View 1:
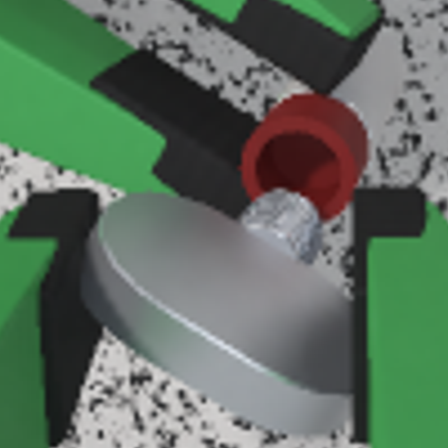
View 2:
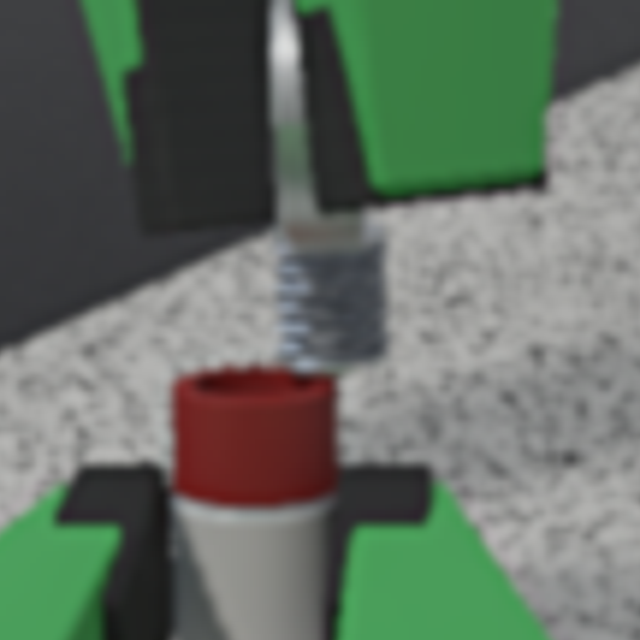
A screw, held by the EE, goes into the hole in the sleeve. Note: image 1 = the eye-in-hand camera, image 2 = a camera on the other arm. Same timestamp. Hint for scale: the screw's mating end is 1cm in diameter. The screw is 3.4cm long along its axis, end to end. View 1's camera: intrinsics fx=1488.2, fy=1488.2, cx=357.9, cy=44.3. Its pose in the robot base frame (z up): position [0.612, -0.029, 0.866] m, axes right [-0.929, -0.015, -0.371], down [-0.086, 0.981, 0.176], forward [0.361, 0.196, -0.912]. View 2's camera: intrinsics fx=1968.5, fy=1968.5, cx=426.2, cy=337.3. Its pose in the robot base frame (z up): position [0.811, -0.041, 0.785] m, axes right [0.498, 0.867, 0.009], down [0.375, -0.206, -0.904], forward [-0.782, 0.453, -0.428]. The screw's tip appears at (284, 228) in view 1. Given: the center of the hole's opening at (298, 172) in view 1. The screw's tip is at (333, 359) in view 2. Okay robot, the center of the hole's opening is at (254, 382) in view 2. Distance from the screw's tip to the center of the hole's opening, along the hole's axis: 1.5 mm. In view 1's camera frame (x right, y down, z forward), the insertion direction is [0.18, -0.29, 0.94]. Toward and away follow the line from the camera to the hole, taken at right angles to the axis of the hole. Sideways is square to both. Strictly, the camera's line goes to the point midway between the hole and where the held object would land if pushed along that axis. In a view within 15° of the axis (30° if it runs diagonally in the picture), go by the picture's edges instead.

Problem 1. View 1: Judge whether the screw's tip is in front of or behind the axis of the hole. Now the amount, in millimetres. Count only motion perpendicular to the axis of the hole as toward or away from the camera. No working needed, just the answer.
Behind, 6 mm

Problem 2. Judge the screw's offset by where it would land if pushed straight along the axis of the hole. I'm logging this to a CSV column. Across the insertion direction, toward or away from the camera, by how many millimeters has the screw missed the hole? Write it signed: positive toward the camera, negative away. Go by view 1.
-6

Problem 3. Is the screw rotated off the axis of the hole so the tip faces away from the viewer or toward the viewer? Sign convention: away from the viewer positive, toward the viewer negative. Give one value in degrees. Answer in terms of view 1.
1

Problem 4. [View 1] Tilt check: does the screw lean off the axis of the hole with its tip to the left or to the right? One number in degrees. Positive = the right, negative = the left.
2
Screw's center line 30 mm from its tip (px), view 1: (207, 343)
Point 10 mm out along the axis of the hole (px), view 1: (278, 206)
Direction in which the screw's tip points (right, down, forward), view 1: [0.20, -0.26, 0.94]
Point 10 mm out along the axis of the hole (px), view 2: (252, 262)
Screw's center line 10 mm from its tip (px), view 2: (330, 240)
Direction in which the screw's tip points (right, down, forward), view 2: [0.01, 0.97, 0.25]
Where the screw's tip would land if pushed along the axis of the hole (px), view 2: (333, 377)
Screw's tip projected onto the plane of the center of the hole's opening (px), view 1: (287, 222)

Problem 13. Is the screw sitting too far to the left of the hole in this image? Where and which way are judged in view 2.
No

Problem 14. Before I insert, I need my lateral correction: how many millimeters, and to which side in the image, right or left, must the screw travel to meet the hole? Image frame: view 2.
6 mm, left
